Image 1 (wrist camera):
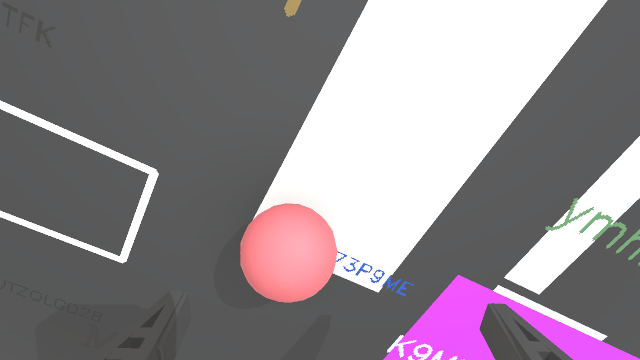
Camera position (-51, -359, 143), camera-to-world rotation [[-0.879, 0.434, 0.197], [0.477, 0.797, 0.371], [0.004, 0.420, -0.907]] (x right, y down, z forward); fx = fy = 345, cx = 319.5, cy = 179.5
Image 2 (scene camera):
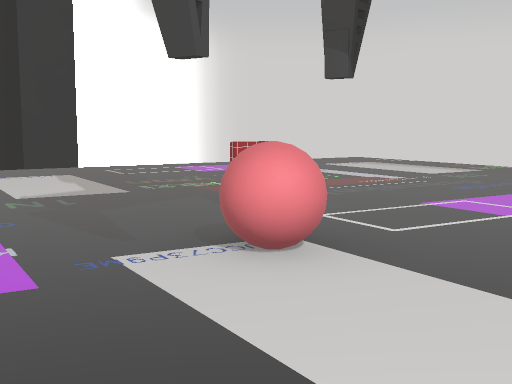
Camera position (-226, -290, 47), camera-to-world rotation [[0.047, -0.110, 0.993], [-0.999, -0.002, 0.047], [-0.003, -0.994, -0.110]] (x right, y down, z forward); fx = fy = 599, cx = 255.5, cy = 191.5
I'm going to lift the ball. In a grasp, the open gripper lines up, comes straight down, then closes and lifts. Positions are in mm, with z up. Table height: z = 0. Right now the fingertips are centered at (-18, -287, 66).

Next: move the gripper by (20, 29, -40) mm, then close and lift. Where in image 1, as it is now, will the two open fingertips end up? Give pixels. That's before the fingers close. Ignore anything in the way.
(225, 297) and (420, 304)

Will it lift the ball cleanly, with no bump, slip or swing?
No
